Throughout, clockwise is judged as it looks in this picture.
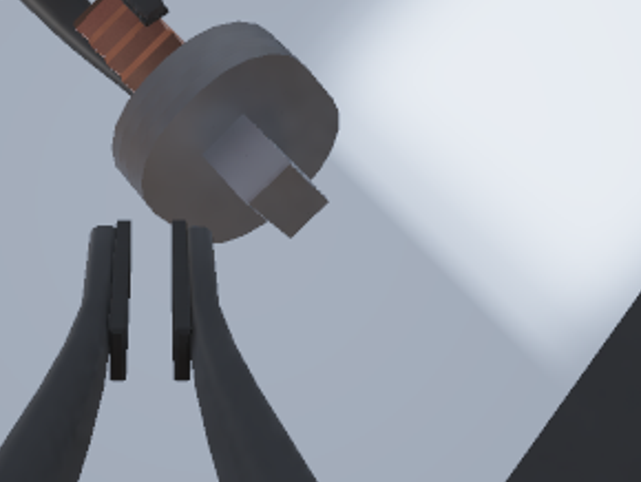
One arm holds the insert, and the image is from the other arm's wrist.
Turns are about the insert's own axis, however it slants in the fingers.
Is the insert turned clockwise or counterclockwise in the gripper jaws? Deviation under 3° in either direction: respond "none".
Counterclockwise
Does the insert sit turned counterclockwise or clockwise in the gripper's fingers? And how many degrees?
Counterclockwise, 19°
